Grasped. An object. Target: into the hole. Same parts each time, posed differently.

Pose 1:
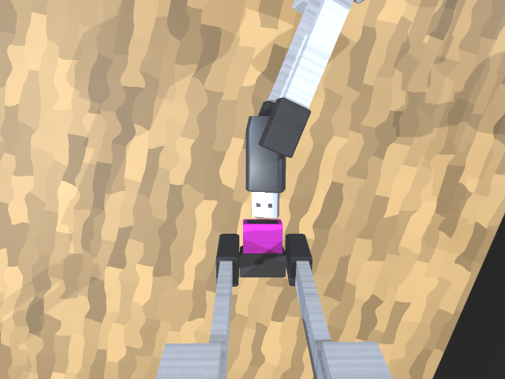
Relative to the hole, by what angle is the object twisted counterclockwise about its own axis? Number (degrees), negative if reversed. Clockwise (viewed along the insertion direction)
-15

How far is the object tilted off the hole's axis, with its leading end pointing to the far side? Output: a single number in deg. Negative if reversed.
0

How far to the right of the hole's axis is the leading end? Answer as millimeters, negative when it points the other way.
1.2

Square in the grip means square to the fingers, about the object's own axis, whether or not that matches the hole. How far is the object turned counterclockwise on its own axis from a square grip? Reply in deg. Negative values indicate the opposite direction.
-27

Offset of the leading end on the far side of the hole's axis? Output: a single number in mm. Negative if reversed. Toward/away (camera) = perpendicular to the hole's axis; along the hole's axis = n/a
3.0
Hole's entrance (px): (262, 221)
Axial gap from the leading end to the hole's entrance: 1.5 mm

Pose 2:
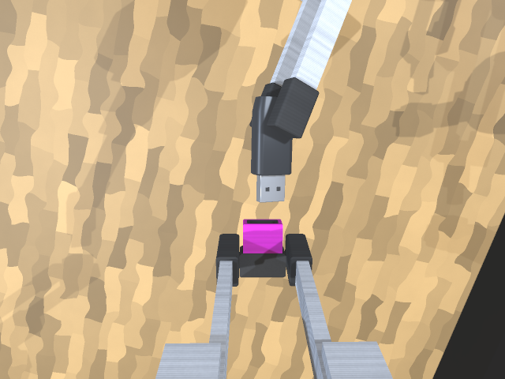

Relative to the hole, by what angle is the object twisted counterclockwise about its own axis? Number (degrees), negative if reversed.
23

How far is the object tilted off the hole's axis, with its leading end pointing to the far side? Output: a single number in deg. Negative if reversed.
-1

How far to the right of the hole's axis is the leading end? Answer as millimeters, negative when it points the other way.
3.4

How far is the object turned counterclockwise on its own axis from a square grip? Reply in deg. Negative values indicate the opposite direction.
0

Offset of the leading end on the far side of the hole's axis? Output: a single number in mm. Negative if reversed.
0.4
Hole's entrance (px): (262, 221)
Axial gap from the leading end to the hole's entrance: 9.3 mm

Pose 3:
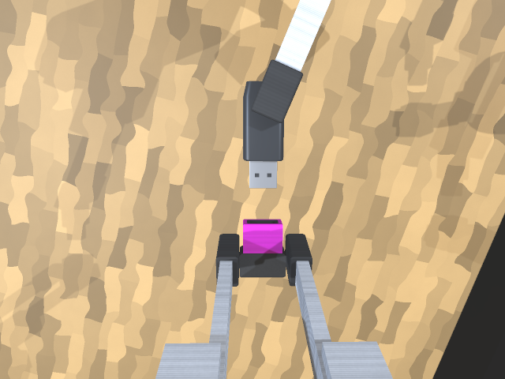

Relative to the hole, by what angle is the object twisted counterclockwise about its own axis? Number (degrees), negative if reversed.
0

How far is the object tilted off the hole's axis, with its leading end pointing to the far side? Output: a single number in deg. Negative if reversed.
0

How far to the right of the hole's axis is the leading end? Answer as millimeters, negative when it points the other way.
0.0

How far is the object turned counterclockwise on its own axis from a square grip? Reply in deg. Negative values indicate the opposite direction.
0

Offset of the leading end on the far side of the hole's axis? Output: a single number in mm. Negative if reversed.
0.0
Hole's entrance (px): (262, 221)
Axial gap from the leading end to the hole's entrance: 15.4 mm

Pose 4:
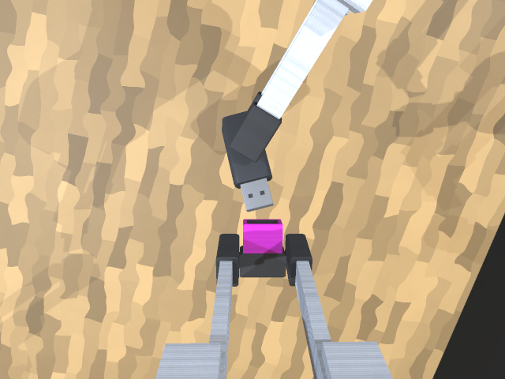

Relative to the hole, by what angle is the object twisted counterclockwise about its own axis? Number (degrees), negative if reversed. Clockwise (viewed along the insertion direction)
-5

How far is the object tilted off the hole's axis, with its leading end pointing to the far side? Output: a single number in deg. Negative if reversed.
-26

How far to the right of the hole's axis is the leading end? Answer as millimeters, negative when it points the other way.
-1.2

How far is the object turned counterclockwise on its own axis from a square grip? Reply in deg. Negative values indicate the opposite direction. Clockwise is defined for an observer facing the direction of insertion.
10

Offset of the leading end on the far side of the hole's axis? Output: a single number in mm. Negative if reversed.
-3.2
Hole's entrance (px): (262, 221)
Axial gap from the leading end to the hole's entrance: 7.0 mm

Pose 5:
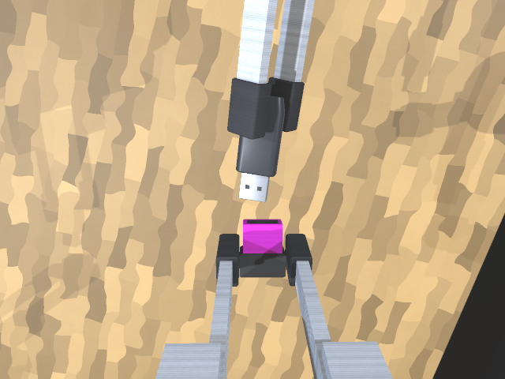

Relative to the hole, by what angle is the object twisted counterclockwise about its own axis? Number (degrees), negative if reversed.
-11

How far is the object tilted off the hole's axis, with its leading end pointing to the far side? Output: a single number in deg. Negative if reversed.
5

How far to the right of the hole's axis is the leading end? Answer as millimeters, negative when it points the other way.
-4.4

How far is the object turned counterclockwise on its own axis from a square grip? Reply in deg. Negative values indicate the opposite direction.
28

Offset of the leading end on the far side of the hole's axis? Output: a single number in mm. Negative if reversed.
0.0
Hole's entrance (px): (262, 221)
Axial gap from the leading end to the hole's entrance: 10.3 mm

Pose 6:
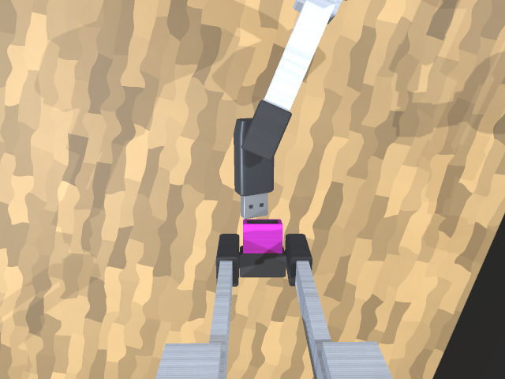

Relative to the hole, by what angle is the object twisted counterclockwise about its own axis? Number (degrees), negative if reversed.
24

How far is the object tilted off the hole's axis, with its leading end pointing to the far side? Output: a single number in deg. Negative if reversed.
9

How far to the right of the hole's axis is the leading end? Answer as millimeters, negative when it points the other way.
-3.8

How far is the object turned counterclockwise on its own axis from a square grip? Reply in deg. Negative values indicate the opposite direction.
24

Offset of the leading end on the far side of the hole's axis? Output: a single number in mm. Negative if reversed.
7.6
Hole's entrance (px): (262, 221)
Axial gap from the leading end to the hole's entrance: 0.8 mm

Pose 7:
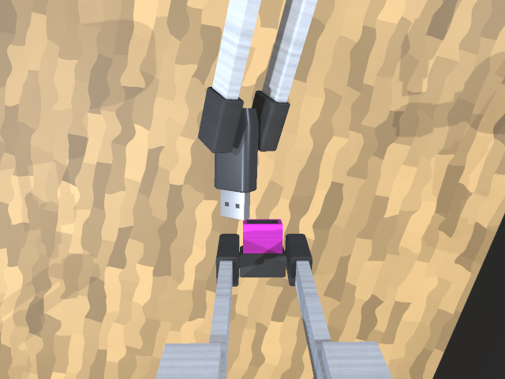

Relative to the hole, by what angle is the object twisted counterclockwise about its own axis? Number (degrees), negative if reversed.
-32

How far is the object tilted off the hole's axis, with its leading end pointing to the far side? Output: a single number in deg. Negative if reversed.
1

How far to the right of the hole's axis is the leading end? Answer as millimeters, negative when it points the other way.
-11.9

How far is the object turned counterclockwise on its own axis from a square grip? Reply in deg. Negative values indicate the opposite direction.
23

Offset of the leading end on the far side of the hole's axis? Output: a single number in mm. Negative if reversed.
-9.7
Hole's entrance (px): (262, 221)
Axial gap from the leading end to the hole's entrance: 4.4 mm

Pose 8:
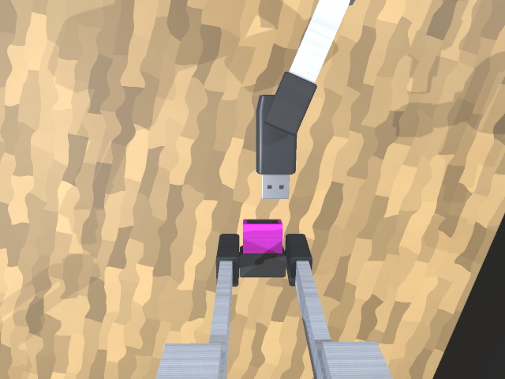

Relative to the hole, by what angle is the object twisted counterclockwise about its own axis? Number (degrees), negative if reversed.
-2

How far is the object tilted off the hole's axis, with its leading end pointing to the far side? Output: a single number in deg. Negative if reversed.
9

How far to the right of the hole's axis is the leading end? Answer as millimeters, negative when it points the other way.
5.5

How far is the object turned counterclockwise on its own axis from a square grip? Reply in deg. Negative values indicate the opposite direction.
0

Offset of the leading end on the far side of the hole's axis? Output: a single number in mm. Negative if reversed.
3.9
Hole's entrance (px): (262, 221)
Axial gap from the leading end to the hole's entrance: 10.3 mm
